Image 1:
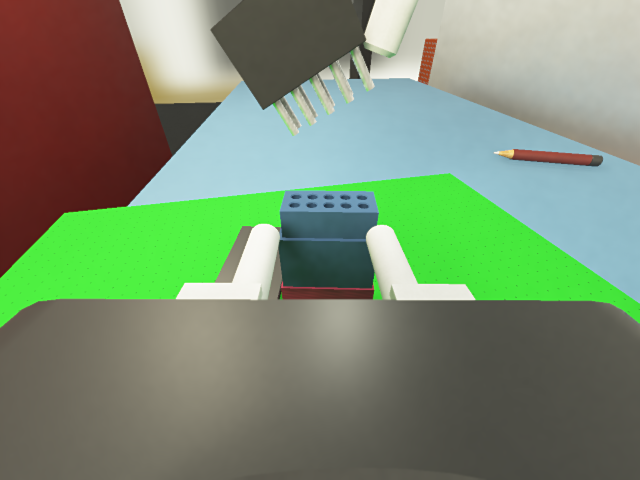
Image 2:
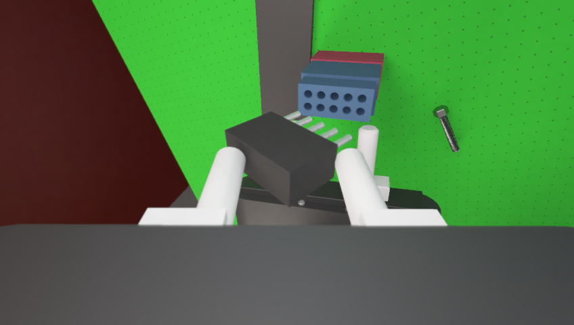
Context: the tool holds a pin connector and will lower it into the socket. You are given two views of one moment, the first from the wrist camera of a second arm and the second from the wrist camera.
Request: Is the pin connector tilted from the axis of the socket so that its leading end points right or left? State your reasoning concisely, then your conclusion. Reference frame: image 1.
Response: Leading end at [331, 109]
30 mm back along its center line: [287, 24]
If it were straight, that would be at [333, 8]
The difference has a component of 46.2 px left
At about 3.07 px/mm, that's 46.2 / 3.07 = 15.0 mm
Its rear end leans asin(15.0 / 30) = 30° that way, so its leading end points right
So: right
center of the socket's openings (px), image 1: [329, 200]
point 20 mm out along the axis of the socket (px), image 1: [329, 159]
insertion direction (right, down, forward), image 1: [0.00, 0.79, 0.61]
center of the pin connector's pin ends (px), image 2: [321, 132]
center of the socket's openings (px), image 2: [333, 102]
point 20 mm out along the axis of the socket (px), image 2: [328, 116]
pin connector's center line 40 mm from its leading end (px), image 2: [256, 165]
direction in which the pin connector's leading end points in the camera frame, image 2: [0.73, -0.41, 0.55]
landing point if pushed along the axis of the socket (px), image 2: [334, 102]
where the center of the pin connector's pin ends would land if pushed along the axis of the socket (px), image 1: [329, 200]
